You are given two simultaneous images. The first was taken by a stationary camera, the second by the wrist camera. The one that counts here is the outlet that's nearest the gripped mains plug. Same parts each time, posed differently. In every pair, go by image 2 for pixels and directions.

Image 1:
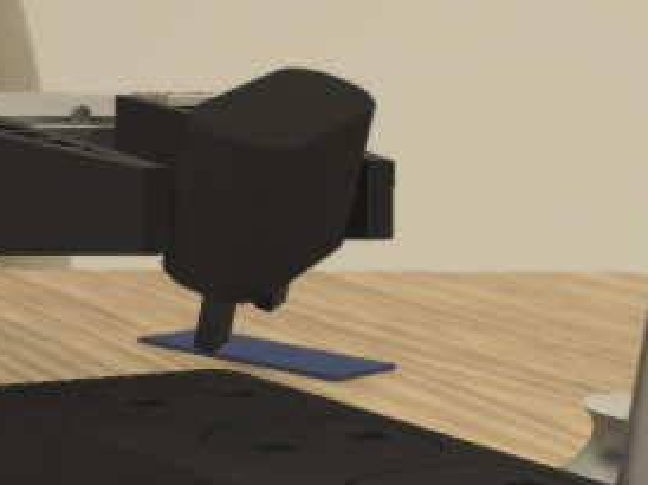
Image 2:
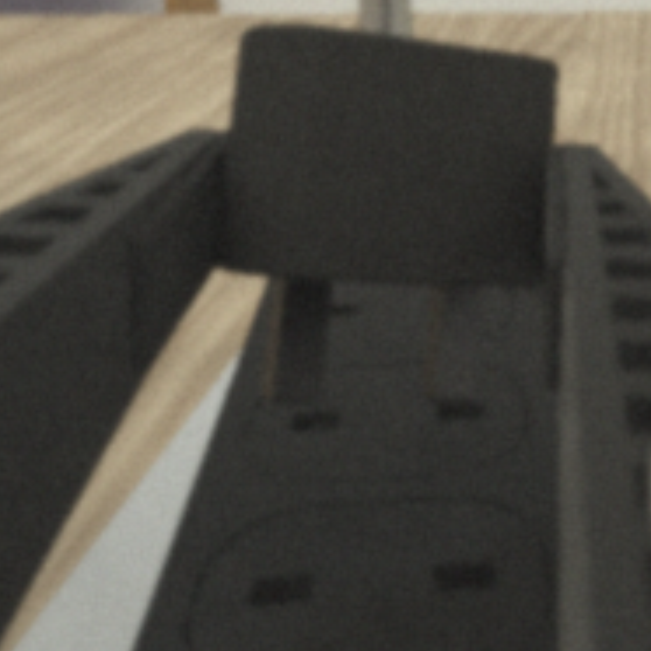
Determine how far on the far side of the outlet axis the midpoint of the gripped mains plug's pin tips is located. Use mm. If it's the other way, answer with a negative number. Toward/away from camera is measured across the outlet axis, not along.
+12.2
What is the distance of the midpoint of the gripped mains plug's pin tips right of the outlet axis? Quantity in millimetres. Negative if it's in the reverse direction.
+0.9
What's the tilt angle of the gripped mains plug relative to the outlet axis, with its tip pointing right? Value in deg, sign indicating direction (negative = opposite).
-8
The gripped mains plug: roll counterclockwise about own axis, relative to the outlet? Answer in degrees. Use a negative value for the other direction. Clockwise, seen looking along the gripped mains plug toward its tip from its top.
+25
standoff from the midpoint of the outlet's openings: 16.9 mm

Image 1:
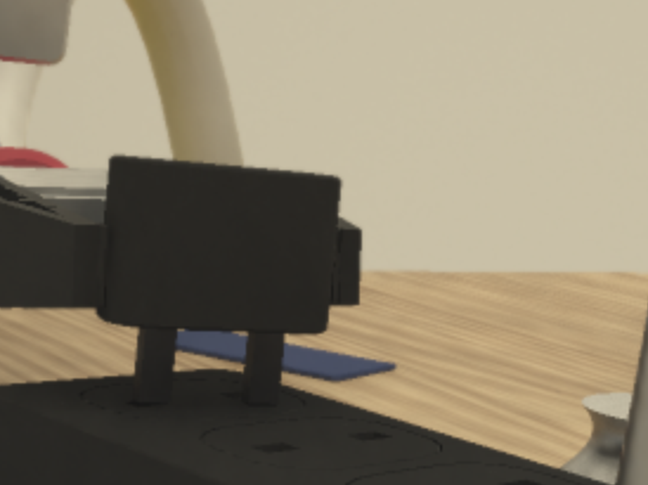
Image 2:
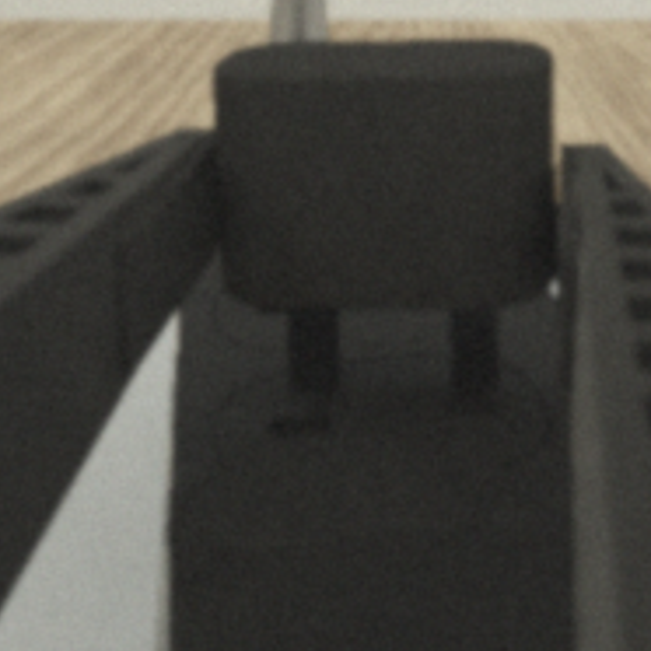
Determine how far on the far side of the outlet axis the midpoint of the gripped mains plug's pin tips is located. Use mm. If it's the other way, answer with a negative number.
+7.5
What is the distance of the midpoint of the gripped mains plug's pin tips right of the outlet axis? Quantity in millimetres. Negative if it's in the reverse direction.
+1.5
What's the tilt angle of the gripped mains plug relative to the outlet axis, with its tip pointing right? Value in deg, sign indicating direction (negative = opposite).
+2
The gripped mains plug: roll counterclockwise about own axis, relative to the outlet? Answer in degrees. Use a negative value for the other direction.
-16
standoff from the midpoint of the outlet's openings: 0.6 mm
